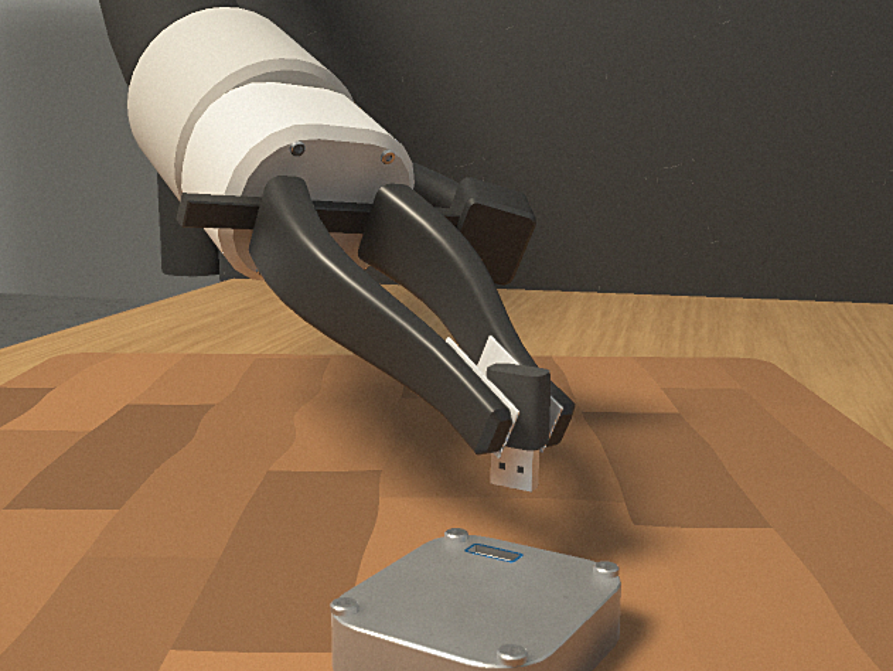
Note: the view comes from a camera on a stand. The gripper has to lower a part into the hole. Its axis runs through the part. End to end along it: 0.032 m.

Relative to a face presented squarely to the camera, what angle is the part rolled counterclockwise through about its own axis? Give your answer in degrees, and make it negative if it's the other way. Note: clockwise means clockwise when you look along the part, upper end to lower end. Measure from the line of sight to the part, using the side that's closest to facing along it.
-24
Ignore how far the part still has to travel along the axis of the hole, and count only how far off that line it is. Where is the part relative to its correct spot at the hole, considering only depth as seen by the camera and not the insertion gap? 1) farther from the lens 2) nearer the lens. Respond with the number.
1
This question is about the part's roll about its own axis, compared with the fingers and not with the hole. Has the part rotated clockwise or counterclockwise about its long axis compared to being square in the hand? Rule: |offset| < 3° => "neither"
Counterclockwise
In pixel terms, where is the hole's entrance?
(493, 552)
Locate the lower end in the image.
(514, 485)
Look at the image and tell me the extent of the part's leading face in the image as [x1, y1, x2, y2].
[489, 479, 538, 492]
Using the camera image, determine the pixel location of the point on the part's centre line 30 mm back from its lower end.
(518, 375)
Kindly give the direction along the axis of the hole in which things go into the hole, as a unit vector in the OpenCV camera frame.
[0.00, 0.98, 0.19]
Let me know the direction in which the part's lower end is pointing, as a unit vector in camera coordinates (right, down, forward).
[-0.01, 0.98, 0.22]
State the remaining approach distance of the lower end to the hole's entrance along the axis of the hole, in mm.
9.2 mm
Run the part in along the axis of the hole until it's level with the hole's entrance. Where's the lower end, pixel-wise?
(513, 518)
